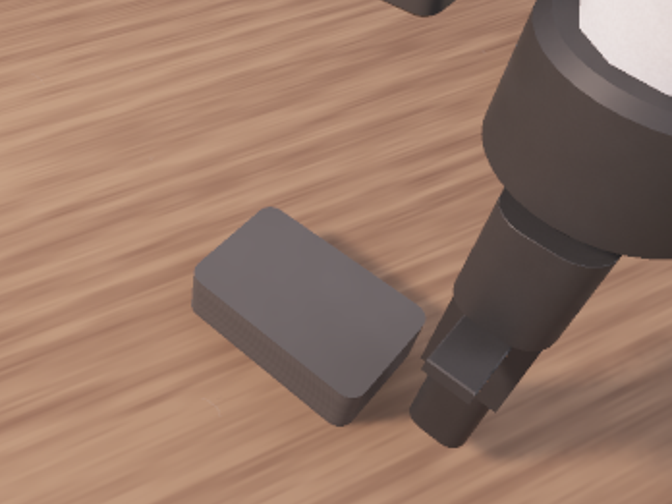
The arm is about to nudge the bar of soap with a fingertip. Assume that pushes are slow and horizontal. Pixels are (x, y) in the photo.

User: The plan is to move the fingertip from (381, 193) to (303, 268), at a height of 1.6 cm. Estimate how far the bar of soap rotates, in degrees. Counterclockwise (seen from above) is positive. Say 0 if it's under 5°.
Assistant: 14
